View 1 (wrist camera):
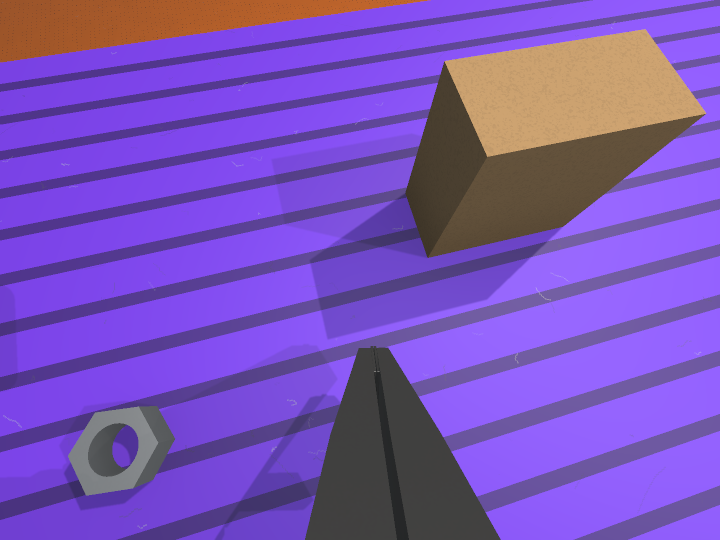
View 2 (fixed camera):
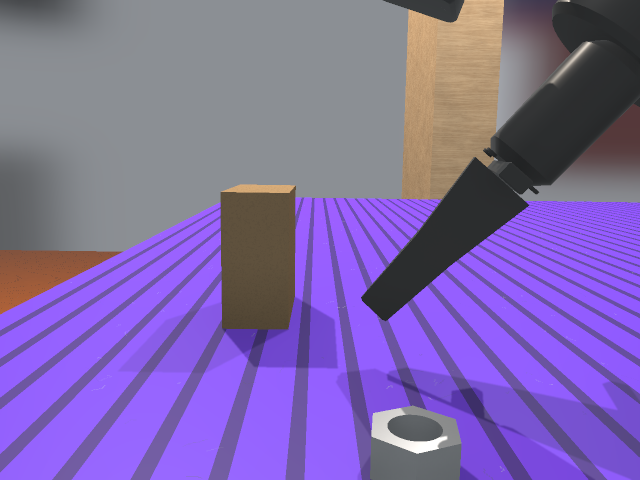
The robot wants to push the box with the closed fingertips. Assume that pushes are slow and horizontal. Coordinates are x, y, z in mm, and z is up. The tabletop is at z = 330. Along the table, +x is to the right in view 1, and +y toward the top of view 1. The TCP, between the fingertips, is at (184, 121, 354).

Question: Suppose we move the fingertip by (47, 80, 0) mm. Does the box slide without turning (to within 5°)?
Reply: No
